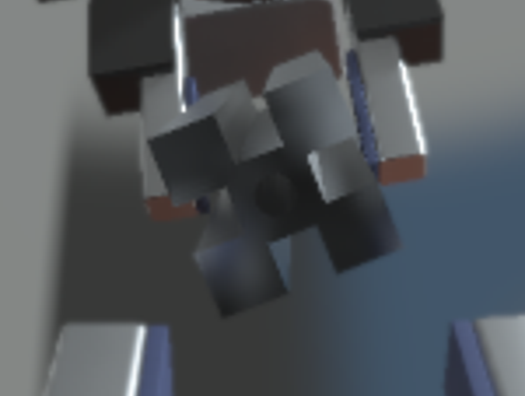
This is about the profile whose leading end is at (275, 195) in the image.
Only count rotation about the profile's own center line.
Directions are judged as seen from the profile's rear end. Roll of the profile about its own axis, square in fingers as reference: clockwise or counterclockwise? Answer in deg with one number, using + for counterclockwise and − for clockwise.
-12.7

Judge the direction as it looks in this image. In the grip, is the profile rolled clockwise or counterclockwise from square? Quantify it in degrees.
12.7° counterclockwise
